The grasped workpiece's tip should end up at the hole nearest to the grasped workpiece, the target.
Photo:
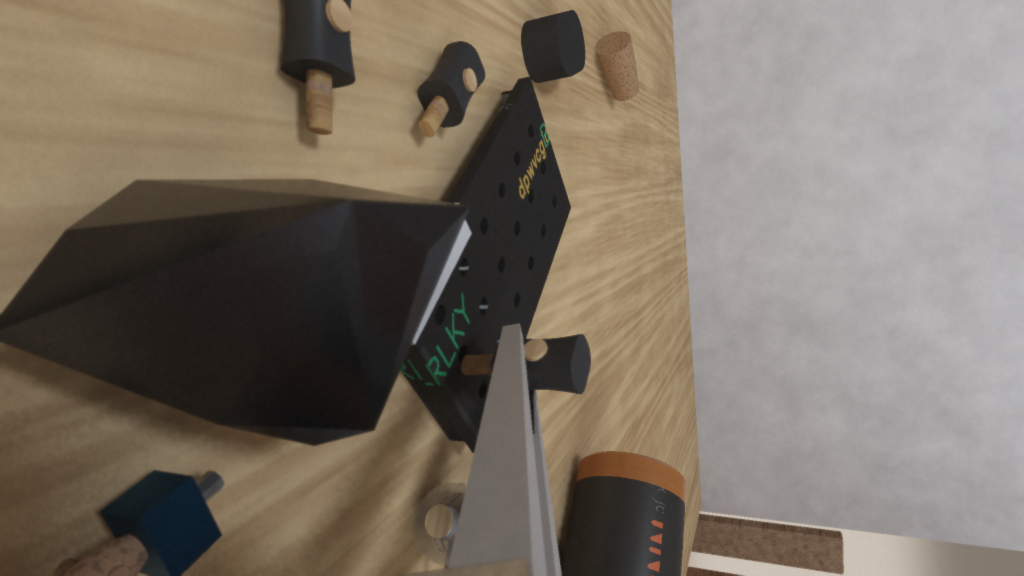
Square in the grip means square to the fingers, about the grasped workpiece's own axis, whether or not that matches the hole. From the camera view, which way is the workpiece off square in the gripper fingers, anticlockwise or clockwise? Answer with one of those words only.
anticlockwise

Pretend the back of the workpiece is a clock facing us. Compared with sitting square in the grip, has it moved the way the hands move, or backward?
It has moved backward, 13.4°.

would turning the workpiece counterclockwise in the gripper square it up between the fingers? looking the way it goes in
no

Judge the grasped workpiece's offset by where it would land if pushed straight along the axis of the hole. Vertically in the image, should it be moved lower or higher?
Higher

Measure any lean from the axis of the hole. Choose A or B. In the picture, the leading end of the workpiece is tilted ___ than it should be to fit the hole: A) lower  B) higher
A

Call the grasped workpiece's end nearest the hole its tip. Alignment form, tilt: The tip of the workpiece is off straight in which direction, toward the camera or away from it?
The tip is off straight by 2.1° away from the camera.

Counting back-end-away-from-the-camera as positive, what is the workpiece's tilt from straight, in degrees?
-2.1 degrees

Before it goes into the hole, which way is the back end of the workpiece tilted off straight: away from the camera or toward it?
The back end is tilted 2.1° toward the camera.

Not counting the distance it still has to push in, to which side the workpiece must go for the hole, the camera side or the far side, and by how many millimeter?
To the camera side, 1.4 mm.
